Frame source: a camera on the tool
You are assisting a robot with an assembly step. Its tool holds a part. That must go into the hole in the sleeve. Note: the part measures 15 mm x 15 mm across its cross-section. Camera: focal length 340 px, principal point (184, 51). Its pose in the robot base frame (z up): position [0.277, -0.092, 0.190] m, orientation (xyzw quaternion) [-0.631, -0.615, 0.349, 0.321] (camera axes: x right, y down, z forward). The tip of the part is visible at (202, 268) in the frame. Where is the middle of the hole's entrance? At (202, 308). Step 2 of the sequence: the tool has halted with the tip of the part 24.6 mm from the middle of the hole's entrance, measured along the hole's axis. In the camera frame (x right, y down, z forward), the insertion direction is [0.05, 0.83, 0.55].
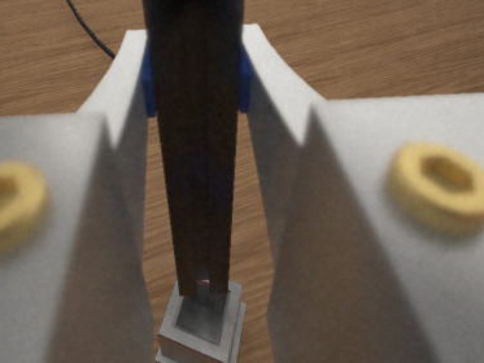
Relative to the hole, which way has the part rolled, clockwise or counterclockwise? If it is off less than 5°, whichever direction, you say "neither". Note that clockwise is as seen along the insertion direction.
counterclockwise
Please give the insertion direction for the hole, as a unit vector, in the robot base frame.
[0.00, 0.00, -1.00]
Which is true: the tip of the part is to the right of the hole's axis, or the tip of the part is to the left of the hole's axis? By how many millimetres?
right, 0.5 mm
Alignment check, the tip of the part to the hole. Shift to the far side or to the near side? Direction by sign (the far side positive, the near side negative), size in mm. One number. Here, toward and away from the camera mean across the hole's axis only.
-2.1
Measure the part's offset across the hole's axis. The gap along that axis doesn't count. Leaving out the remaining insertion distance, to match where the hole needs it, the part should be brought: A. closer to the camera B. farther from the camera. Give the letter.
A
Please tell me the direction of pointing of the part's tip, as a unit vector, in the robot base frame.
[-0.01, 0.00, -1.00]
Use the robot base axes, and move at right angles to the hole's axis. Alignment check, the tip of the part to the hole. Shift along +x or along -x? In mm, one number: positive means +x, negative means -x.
2.1
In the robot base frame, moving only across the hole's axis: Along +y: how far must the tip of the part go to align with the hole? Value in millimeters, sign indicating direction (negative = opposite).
-0.5
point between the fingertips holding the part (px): (192, 44)
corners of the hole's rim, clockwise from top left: (188, 278), (227, 292), (217, 341), (174, 324)
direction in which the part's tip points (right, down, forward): [0.05, 0.83, 0.56]
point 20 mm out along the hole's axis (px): (201, 282)
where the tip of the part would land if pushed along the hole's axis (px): (203, 301)
